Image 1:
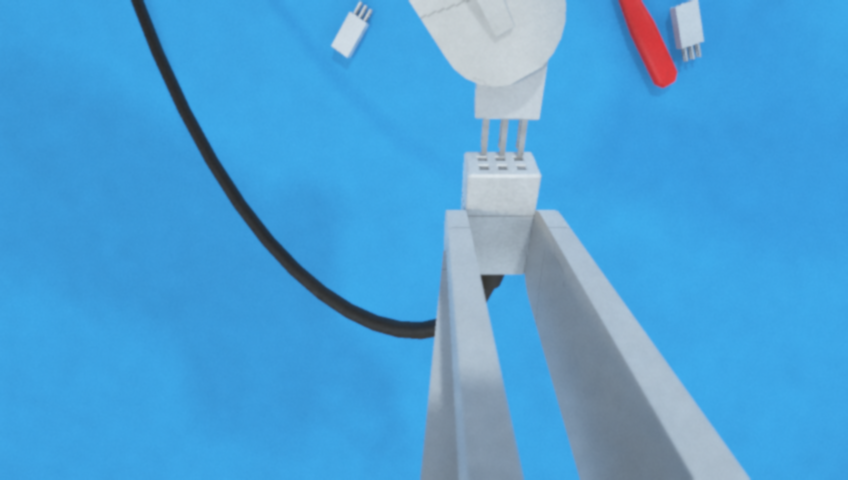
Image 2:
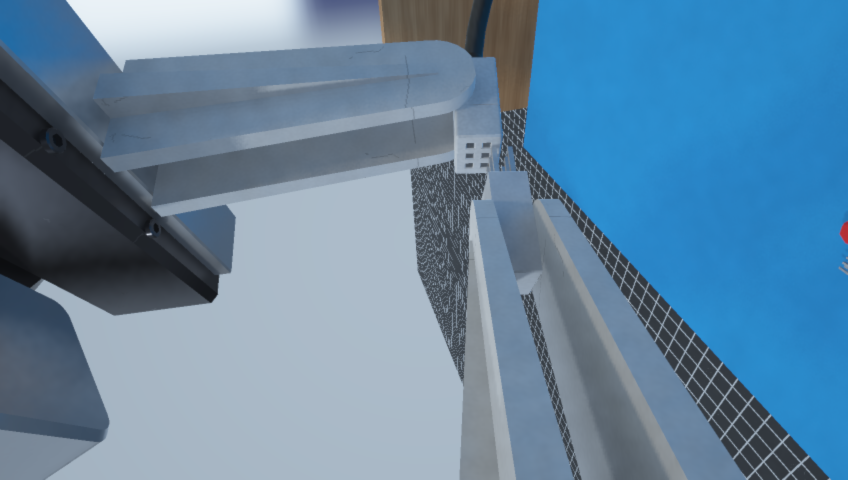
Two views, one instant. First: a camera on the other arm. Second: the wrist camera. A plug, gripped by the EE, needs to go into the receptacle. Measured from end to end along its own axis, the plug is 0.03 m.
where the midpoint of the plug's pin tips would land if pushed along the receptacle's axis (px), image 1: [501, 151]
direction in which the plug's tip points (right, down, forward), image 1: [0.00, 0.82, 0.57]

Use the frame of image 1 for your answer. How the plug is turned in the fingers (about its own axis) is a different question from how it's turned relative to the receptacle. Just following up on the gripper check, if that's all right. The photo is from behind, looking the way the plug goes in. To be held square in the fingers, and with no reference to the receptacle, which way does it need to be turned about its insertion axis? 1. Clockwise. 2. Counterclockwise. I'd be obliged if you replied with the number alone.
2

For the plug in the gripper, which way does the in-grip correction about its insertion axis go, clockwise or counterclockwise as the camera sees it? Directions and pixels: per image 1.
counterclockwise
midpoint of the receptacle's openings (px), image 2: [477, 156]
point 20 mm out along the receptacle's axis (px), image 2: [482, 234]
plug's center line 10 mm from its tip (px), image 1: [506, 100]

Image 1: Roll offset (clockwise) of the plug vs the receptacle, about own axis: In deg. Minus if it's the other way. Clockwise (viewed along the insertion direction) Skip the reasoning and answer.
4
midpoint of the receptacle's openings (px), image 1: [501, 162]
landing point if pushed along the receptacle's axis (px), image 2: [498, 157]
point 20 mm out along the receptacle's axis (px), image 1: [513, 52]
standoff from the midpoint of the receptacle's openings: 0 mm
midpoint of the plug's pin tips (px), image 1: [501, 150]

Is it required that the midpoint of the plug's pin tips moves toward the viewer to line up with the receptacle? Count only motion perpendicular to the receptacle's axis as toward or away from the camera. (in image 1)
yes

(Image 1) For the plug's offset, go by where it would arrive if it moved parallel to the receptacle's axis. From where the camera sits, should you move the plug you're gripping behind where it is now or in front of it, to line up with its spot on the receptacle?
In front
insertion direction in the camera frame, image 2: [0.00, -0.88, 0.47]

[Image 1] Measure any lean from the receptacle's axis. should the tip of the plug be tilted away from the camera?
yes

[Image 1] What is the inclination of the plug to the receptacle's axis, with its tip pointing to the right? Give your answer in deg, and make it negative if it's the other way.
0
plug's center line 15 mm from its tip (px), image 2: [506, 215]
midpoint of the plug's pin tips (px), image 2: [498, 158]

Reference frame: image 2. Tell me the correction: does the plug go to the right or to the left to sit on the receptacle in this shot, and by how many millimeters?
To the left, 5 millimeters

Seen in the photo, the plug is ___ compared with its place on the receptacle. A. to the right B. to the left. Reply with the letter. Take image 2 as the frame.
A
